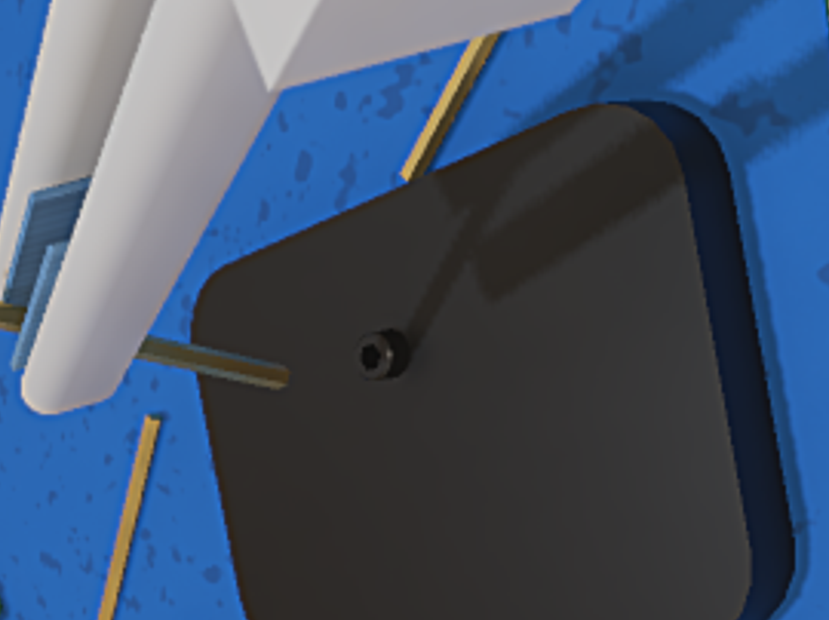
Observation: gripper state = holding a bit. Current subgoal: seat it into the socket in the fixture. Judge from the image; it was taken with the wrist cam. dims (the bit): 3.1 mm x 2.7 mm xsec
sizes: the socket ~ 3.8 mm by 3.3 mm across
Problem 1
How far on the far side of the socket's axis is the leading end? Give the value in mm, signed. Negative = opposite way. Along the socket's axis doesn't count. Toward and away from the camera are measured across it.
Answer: +0.6
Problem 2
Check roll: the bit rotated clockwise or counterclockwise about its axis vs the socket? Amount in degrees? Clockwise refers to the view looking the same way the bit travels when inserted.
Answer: Unclear from this view: somewhere between 8 degrees clockwise and 33 degrees counterclockwise. A closer look or another angle would help.
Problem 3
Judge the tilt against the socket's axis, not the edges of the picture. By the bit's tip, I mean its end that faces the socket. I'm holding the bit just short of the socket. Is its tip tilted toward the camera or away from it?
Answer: Away from the camera.
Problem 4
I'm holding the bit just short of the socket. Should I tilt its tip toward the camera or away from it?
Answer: Toward the camera.
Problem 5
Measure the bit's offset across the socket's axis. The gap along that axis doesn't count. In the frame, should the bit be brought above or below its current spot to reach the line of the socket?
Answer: Above
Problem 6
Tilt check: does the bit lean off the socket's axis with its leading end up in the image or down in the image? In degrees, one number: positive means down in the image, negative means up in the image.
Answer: +15
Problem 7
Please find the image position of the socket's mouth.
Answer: [370, 357]
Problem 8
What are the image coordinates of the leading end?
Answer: [281, 377]
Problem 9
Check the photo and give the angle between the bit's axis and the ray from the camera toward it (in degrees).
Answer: 43 degrees
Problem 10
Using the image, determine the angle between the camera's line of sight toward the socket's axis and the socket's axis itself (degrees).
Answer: 45 degrees
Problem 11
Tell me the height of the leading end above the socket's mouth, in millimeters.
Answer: 14.9 mm
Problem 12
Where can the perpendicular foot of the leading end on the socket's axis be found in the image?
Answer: [283, 371]
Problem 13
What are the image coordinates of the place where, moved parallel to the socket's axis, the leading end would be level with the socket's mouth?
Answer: [367, 363]
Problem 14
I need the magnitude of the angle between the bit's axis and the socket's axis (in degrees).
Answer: 17 degrees
